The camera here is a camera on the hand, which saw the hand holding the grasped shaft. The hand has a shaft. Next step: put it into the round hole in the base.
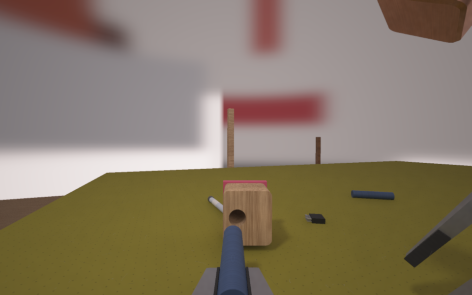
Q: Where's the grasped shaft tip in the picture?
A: [232, 234]
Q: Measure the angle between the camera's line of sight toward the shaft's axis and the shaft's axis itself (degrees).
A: 24
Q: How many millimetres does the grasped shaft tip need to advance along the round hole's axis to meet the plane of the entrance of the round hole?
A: Can't tell exactly at this size: about 24 to 49 mm. A closer look would help.
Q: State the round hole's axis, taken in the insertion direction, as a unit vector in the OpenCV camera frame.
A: [-0.01, -0.01, 1.00]
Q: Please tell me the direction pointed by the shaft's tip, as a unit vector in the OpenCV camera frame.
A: [-0.01, -0.01, 1.00]
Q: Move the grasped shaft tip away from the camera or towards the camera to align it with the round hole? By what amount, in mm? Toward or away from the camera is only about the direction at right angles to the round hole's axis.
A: 0.6 mm away
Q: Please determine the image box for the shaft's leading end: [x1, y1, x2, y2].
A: [223, 225, 242, 243]
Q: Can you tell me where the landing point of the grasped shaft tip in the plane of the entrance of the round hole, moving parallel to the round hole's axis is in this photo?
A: [232, 217]
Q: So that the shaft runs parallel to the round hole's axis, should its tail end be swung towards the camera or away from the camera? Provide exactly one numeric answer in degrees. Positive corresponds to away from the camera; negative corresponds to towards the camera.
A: 0
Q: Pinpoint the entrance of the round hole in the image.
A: [237, 218]
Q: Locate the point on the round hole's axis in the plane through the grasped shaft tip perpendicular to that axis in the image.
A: [238, 234]
